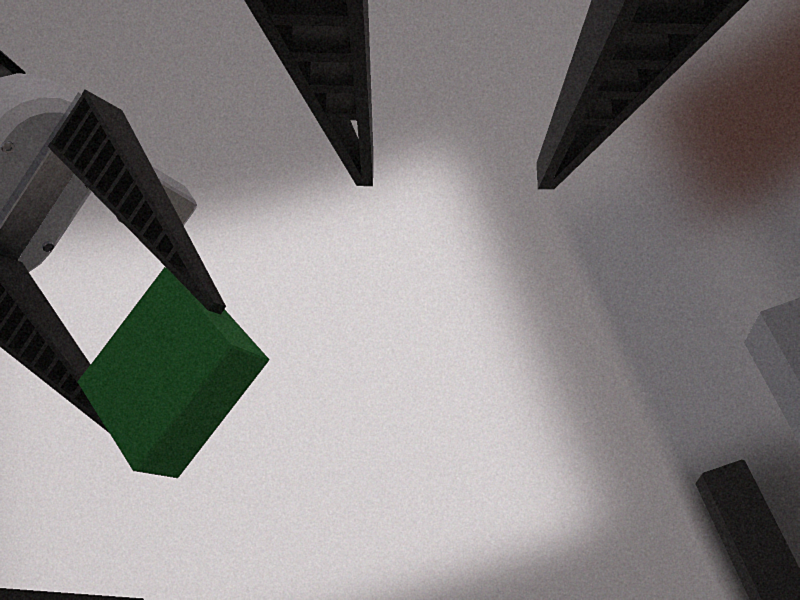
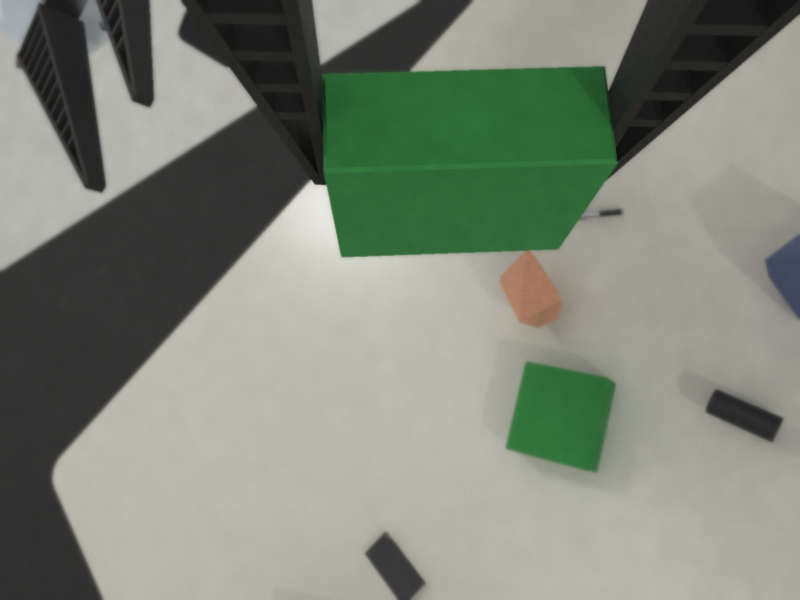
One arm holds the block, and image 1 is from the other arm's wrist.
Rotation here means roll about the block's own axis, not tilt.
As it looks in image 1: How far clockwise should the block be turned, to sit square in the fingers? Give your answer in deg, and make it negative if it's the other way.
-3.3
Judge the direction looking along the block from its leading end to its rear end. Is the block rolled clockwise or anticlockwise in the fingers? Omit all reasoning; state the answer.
Clockwise
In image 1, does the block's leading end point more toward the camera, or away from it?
Toward
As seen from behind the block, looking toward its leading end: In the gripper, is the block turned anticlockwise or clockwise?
Anticlockwise
